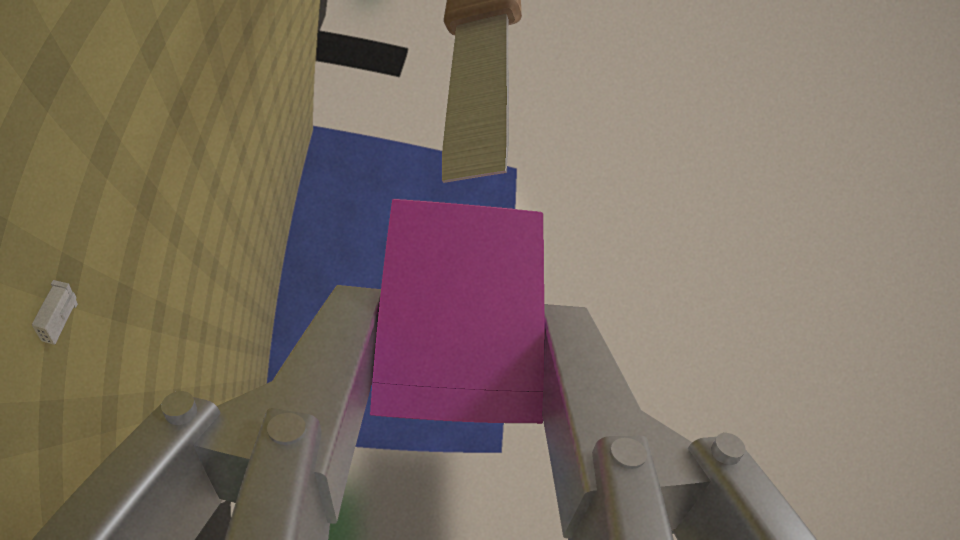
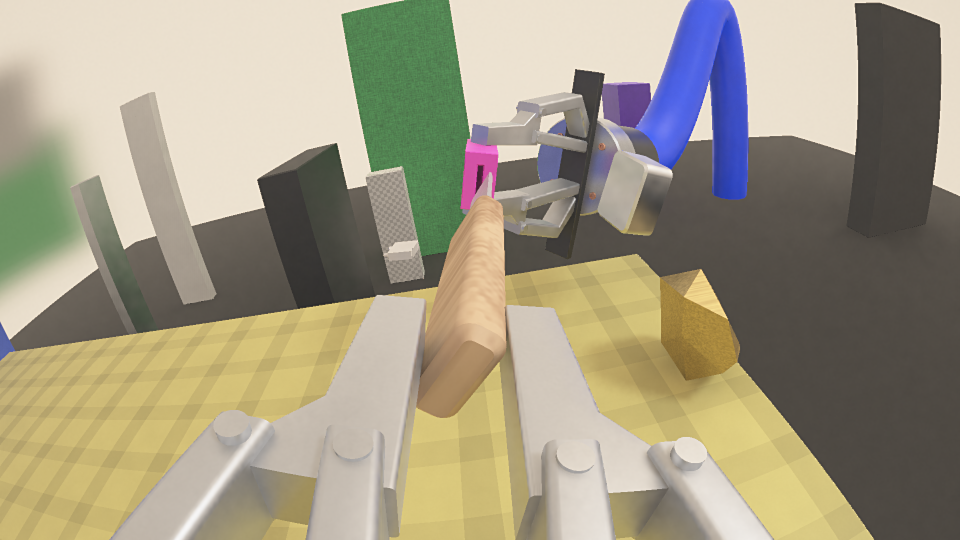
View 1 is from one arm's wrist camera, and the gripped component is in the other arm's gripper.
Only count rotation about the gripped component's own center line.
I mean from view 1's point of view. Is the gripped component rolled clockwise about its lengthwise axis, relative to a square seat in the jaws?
No
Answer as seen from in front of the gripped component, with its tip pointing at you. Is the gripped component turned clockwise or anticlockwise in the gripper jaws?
Anticlockwise
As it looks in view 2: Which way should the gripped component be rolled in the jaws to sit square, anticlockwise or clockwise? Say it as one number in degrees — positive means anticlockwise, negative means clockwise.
26
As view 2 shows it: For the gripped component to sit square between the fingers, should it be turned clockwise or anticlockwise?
Anticlockwise
